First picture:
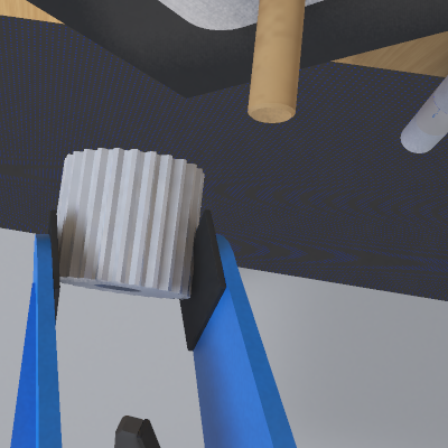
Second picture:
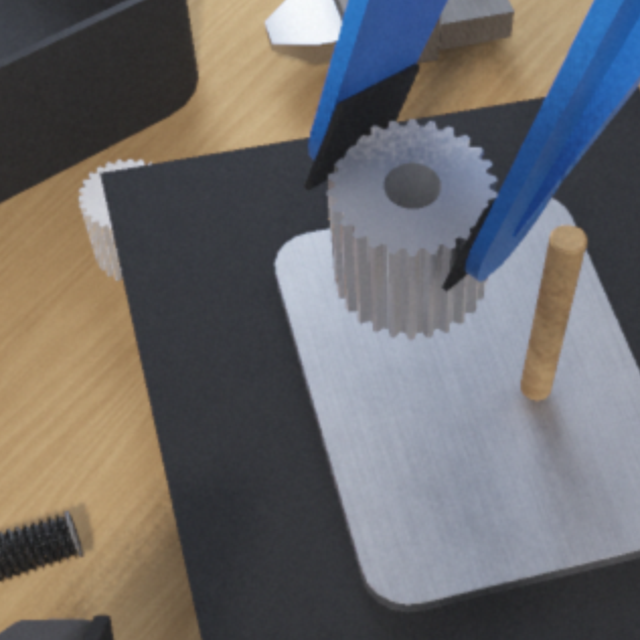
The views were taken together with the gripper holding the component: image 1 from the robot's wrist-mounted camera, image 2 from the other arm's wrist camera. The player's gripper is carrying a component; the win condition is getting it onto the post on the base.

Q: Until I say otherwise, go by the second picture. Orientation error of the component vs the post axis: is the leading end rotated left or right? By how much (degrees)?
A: Right, 1°
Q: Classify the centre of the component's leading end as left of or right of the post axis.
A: Left
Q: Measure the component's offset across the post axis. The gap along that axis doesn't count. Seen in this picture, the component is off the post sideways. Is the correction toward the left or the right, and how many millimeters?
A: Toward the right, 25.1 mm
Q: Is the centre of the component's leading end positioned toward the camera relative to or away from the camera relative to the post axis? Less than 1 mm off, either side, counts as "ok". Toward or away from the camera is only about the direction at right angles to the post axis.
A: Toward
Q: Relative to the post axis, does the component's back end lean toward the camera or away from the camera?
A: Toward
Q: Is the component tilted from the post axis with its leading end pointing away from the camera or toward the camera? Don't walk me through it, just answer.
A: Away
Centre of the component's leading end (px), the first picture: (133, 168)
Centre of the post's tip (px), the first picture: (270, 115)
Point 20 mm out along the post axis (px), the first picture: (257, 249)
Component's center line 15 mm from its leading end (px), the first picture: (122, 249)
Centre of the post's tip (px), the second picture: (568, 237)
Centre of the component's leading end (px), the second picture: (411, 274)
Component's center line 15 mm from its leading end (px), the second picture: (412, 215)
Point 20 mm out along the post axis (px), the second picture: (587, 150)
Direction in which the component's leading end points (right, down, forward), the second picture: [-0.03, 0.40, 0.92]
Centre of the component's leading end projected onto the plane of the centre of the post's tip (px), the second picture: (410, 286)
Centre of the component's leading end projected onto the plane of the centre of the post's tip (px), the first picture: (135, 153)
